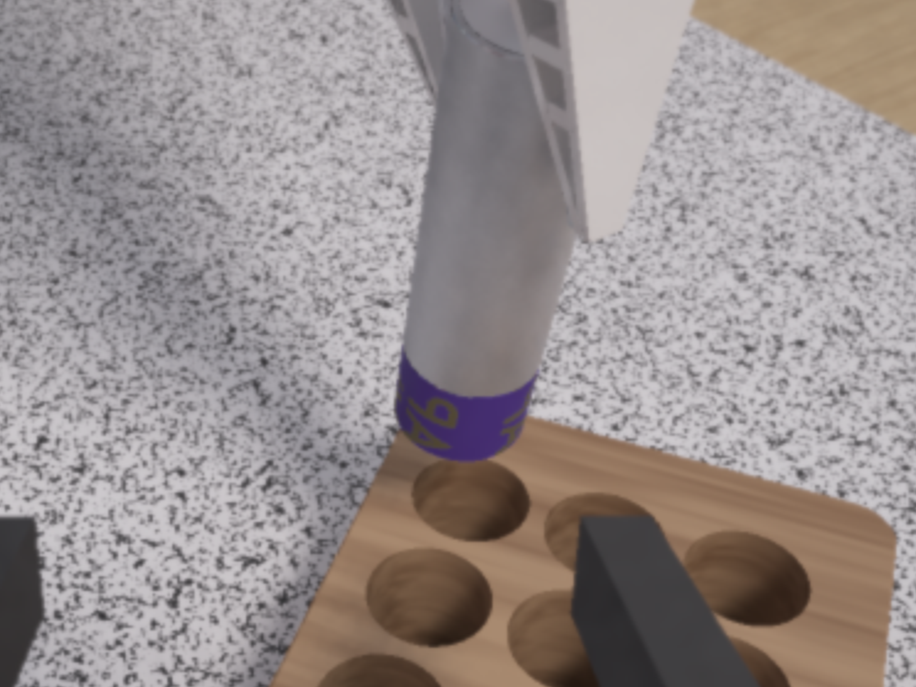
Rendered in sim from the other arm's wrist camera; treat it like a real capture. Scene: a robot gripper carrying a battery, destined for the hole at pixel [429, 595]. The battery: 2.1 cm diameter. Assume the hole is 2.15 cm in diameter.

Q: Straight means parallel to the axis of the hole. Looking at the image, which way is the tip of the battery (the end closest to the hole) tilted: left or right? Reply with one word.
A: left
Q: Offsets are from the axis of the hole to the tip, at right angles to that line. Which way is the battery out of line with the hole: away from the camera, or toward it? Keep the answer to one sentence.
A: It is out of line away from the camera.
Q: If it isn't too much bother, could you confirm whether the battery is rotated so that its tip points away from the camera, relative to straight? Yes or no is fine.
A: Yes
